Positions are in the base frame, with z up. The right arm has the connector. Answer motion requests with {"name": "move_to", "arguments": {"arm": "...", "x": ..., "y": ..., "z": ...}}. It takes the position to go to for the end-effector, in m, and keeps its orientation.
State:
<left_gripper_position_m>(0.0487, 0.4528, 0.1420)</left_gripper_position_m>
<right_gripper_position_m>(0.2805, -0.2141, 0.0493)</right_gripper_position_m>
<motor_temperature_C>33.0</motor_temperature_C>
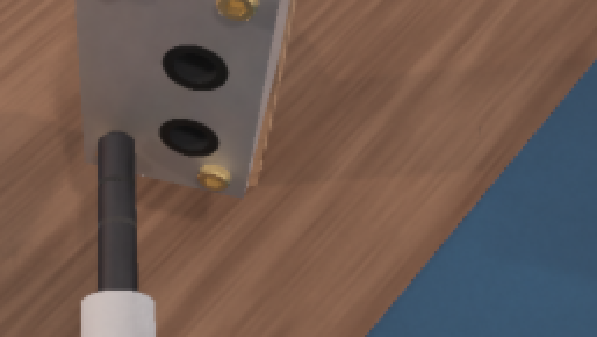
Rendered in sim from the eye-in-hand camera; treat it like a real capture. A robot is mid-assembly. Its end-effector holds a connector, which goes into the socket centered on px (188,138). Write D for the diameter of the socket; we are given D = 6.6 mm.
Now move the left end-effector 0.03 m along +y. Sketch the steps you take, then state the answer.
Now at (0.0487, 0.4528, 0.1420)
Move by (0.0000, 0.0300, 0.0000)
x: 0.0487 + 0.0000 = 0.0487
y: 0.4528 + 0.0300 = 0.4828
z: 0.1420 + 0.0000 = 0.1420
So: {"name": "move_to", "arguments": {"arm": "left", "x": 0.0487, "y": 0.4828, "z": 0.1420}}
